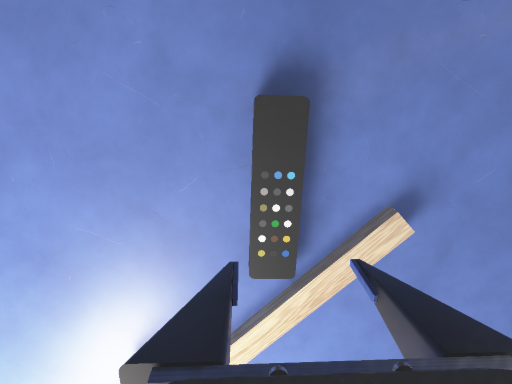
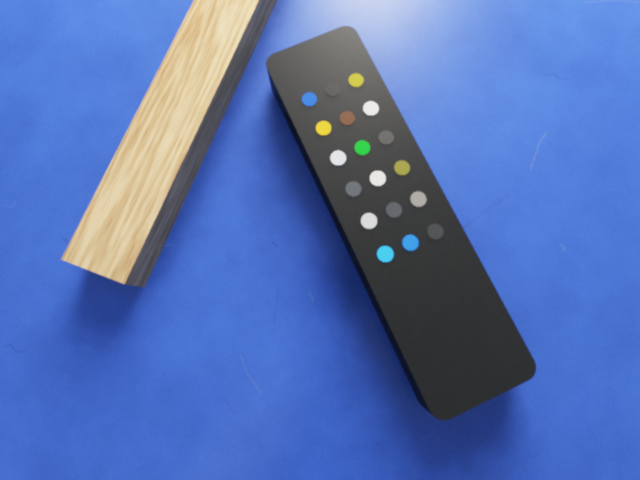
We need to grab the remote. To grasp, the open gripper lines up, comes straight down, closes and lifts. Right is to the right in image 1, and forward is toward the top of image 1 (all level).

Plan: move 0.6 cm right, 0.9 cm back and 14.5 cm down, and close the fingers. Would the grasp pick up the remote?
Yes.

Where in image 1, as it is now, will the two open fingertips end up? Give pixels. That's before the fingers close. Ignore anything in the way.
[247, 194] and [306, 193]

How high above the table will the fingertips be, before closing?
0.4 cm

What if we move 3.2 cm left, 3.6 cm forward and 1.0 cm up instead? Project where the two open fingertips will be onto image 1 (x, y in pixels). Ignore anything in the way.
[164, 206] and [294, 204]

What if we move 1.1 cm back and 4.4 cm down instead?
[239, 244] and [326, 242]

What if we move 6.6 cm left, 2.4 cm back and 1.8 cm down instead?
[127, 286] and [226, 284]

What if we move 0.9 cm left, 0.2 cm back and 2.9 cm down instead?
[223, 242] and [318, 240]
